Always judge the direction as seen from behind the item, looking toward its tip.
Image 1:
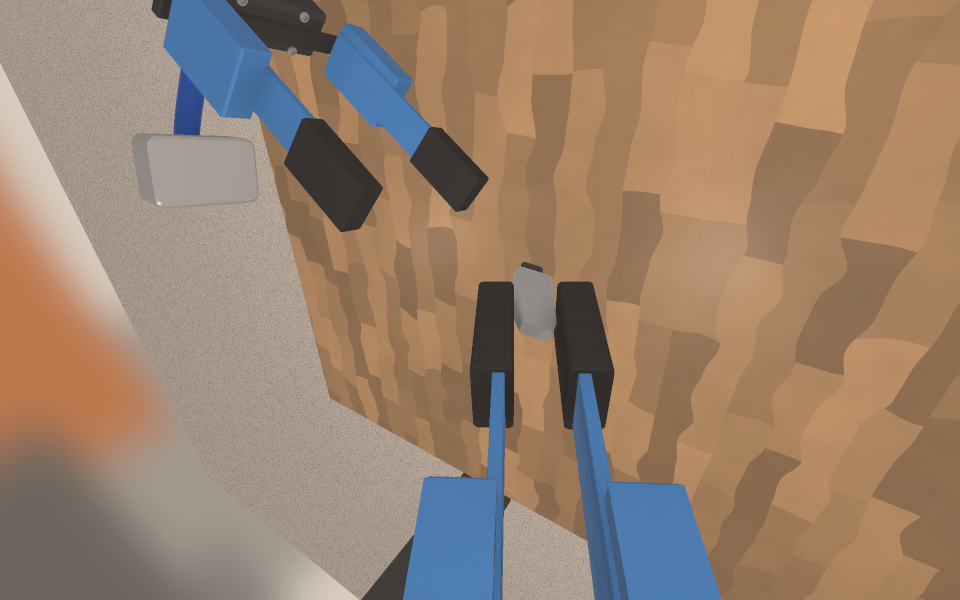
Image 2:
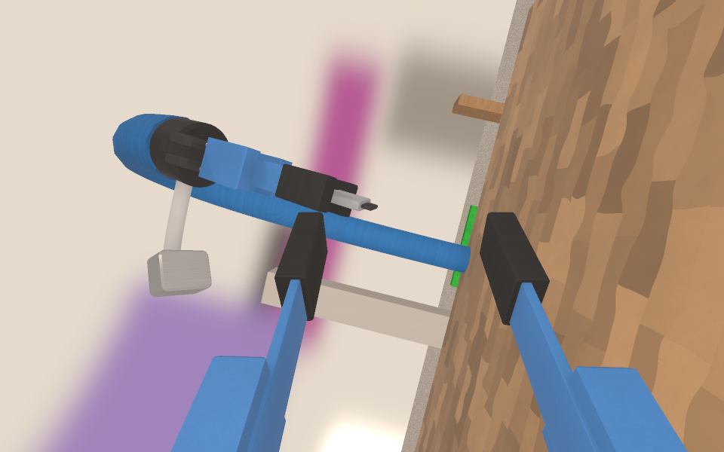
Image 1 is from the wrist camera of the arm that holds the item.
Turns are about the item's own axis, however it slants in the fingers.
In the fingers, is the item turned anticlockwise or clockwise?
Clockwise
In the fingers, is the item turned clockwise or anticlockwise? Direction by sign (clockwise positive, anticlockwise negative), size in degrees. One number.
20
